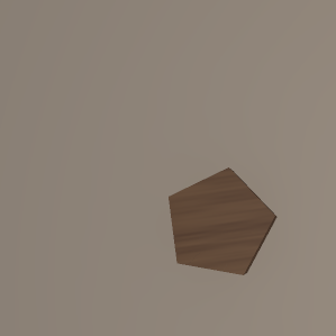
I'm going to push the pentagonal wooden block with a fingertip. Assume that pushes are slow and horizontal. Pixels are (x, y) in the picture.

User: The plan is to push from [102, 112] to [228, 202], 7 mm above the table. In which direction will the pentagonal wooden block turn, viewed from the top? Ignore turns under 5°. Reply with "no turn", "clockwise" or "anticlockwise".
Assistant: clockwise
